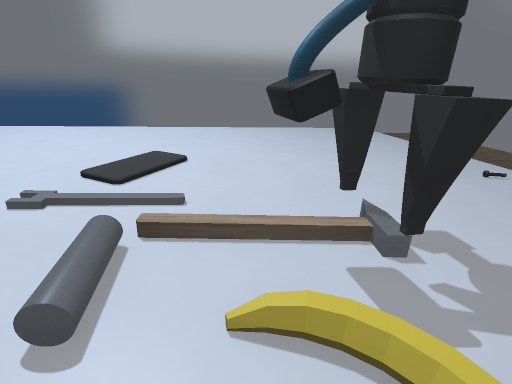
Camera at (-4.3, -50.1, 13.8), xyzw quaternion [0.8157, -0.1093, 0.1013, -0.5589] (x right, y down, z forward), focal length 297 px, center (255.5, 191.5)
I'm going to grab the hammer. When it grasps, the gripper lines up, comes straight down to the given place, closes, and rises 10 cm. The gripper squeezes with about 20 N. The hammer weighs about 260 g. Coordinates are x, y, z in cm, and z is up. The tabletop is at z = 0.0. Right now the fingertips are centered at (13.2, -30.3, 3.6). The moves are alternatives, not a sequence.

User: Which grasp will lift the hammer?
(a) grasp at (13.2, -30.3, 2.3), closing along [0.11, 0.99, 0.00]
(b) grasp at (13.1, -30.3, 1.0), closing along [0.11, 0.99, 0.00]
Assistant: (b)

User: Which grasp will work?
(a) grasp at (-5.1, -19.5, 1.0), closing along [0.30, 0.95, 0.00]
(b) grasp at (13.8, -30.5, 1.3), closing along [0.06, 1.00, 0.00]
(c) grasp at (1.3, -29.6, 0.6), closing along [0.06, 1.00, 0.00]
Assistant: (b)

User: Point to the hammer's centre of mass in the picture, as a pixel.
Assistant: (362, 228)

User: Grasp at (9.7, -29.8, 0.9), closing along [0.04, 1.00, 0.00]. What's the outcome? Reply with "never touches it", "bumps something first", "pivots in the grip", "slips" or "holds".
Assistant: holds

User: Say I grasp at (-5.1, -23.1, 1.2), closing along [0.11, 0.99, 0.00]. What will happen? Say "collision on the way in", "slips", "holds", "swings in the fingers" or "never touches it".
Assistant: swings in the fingers
